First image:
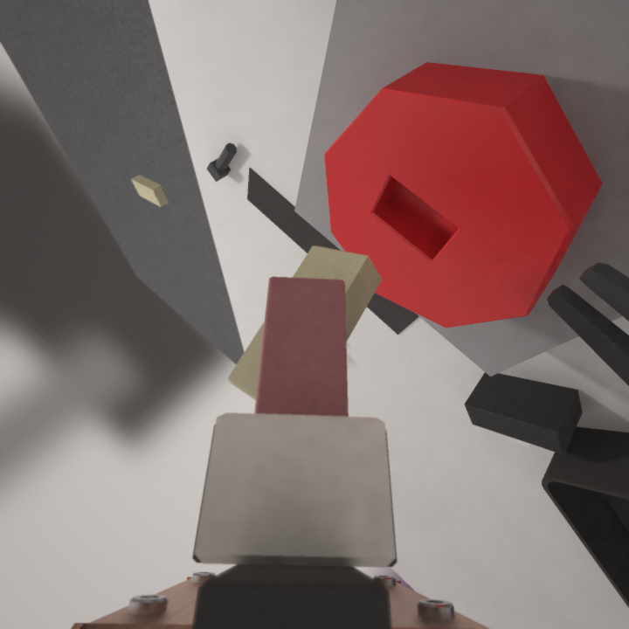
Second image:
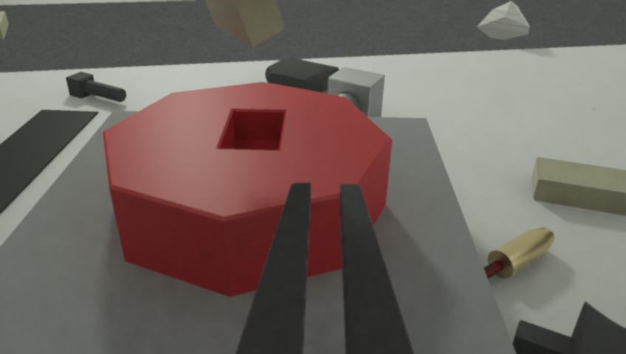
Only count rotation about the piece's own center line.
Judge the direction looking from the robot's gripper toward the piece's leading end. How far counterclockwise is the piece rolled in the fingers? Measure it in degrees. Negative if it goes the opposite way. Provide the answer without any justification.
+28

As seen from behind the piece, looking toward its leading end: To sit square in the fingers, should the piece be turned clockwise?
yes

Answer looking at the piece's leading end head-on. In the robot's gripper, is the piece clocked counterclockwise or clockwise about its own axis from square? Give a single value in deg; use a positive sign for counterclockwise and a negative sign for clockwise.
-28
